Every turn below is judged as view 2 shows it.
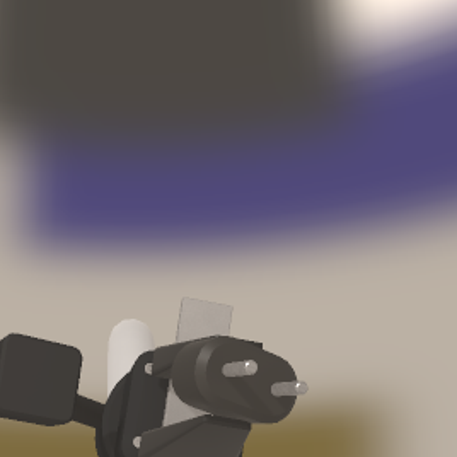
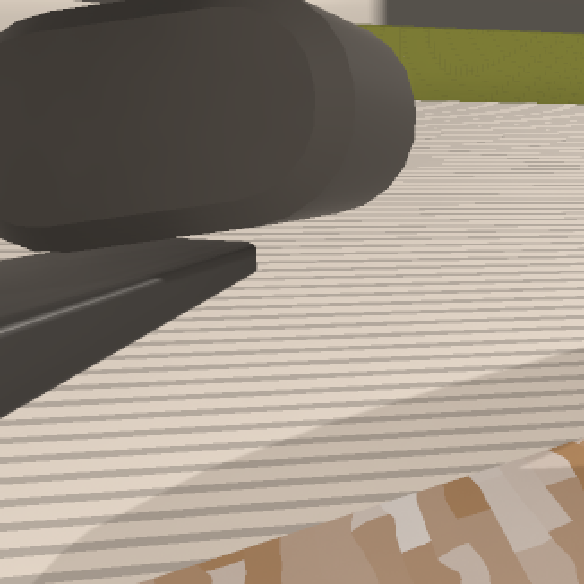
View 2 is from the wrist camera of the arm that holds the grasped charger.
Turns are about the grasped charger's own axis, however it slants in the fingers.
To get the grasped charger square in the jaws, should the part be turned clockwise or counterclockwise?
Clockwise
